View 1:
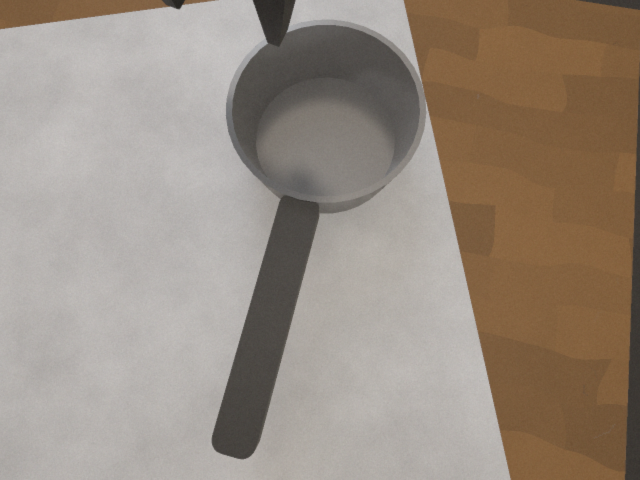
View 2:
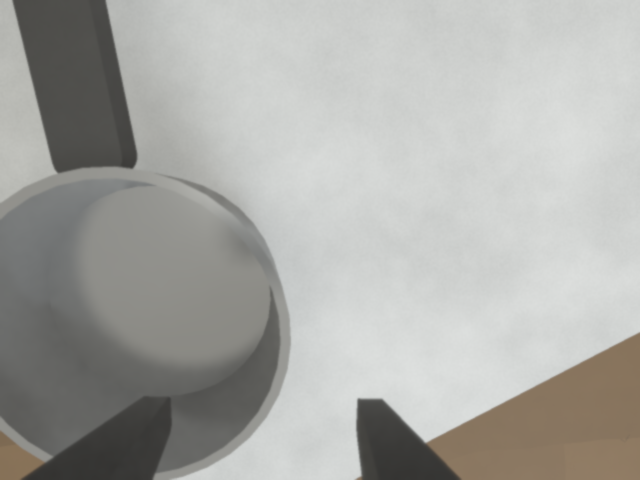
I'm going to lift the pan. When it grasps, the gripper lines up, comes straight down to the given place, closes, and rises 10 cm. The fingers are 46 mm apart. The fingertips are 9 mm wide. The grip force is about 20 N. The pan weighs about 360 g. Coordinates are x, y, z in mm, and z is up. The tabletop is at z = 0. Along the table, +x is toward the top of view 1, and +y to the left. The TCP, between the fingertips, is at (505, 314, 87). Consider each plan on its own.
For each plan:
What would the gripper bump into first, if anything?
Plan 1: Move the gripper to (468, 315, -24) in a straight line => The pan
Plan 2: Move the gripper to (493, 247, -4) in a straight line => The pan
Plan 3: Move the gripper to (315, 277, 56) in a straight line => Nothing
